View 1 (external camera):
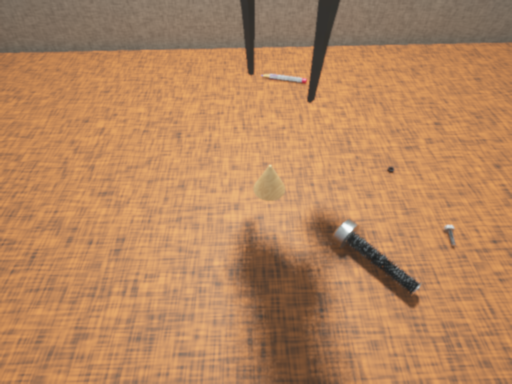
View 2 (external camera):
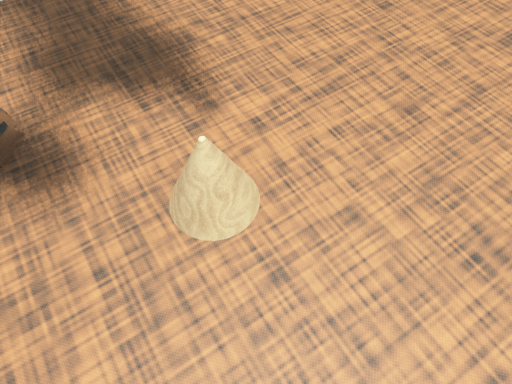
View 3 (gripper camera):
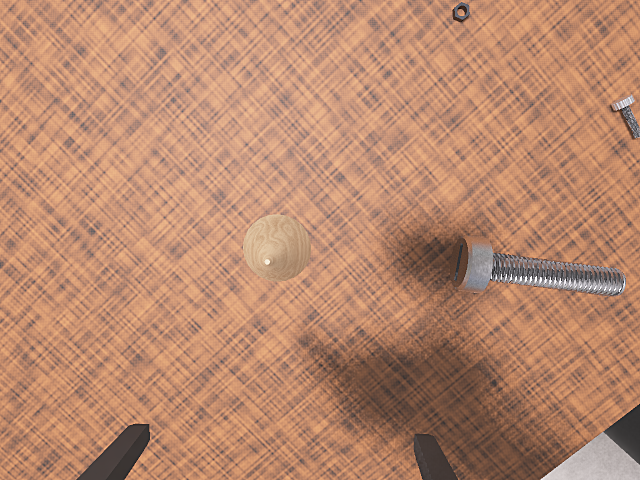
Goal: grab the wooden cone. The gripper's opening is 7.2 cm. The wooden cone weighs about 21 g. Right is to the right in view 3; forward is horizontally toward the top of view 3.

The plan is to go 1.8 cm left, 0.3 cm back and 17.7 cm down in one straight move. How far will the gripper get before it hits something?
All the way
